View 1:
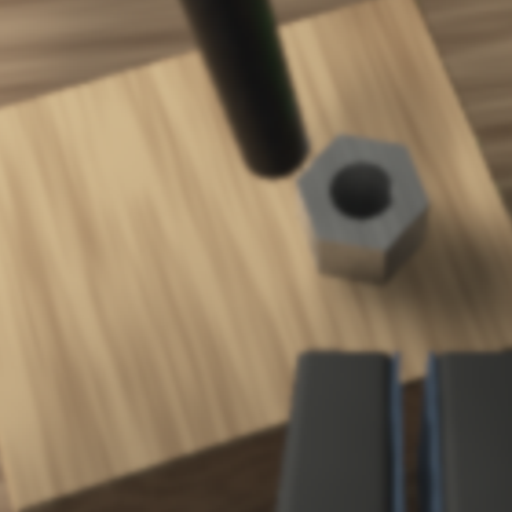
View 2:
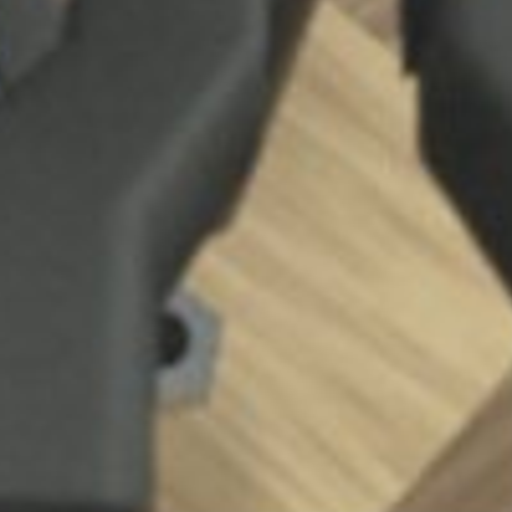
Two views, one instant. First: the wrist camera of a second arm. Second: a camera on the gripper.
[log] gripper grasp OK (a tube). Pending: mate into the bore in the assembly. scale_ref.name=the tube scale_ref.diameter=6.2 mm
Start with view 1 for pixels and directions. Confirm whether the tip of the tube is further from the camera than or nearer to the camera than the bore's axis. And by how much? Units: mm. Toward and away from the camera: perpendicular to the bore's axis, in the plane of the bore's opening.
nearer, 4.6 mm
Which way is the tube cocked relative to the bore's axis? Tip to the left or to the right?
right
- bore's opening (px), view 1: (361, 190)
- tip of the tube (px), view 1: (275, 148)
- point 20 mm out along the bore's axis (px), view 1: (361, 85)
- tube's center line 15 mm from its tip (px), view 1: (243, 52)
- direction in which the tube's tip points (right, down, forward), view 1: [0.09, 0.34, 0.94]
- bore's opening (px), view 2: (158, 339)
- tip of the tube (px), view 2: (205, 207)
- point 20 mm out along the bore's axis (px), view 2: (161, 287)
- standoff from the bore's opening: 18.3 mm
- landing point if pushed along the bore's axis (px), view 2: (198, 261)
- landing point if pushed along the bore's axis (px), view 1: (288, 237)
